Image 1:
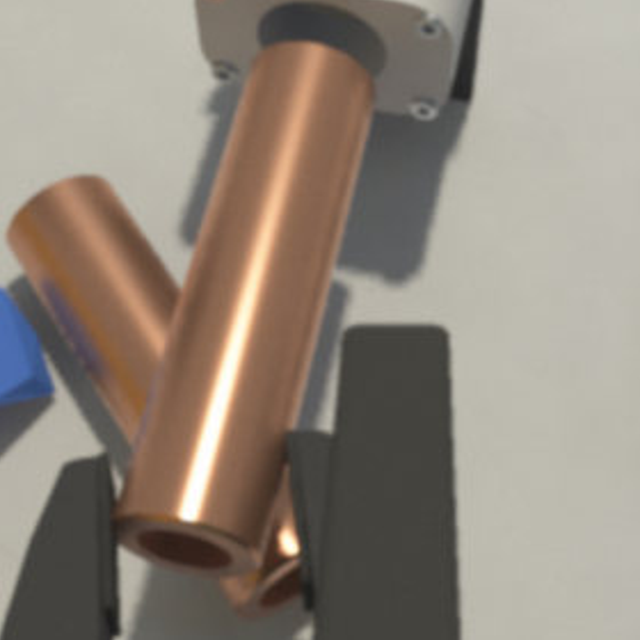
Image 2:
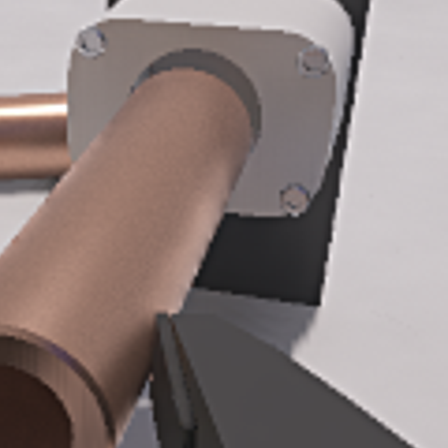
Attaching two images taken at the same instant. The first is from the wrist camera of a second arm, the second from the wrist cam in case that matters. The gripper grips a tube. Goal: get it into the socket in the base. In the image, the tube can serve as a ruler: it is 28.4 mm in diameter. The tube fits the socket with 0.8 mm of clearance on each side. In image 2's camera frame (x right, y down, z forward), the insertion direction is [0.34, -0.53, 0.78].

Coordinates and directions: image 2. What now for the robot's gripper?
It's lined up and straight, so guide it straight in.

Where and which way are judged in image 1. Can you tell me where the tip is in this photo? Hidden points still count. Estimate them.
(313, 83)

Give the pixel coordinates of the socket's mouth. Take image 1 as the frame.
(321, 45)

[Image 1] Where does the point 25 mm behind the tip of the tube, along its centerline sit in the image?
(287, 176)

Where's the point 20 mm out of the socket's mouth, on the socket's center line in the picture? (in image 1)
(300, 116)

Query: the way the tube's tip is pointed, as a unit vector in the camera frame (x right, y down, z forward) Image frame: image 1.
[0.18, -0.81, 0.56]

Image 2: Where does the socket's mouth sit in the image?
(192, 117)

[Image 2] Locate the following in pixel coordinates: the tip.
(184, 136)

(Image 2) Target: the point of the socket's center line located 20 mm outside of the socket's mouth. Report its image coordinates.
(171, 150)

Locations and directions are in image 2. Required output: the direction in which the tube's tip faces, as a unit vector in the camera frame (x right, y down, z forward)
[0.33, -0.52, 0.79]

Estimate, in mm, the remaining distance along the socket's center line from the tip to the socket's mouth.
10 mm

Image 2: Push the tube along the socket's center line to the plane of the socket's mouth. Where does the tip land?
(194, 120)

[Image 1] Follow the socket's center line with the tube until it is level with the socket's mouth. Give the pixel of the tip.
(323, 46)
